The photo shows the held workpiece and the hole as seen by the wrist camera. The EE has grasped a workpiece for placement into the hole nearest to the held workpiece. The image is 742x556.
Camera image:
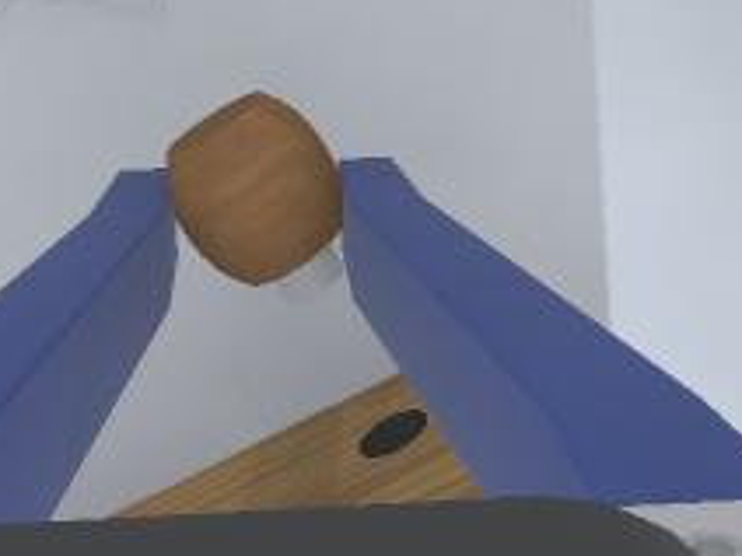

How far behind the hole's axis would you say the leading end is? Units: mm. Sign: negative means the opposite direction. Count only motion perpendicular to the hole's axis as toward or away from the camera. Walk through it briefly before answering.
Leading end at (316, 285), hole at (393, 433)
Gap along the axis ≈ 24.2 mm
Pushed straight in, it lands at (393, 439)
Its miss has a component of 5.5 px toward the viewer
Scale that way ≈ 3.17 px/mm
Offset = 5.5 / 3.17 = 1.7 mm
Answer: -1.7
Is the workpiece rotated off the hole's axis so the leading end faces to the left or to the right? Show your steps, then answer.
Leading end at (316, 285)
20 mm back along its center line: (240, 164)
If it were straight, that would be at (252, 157)
The difference has a component of 14.0 px to the left
At about 7.23 px/mm, that's 14.0 / 7.23 = 1.9 mm
Its tail end leans asin(1.9 / 20) = 5° that way, so its leading end points to the right
Answer: Right
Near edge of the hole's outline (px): (400, 448)
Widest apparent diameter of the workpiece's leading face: 64 px
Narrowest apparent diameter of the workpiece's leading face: 20 px
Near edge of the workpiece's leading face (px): (321, 294)
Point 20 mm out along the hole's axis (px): (330, 307)
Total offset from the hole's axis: 1.8 mm
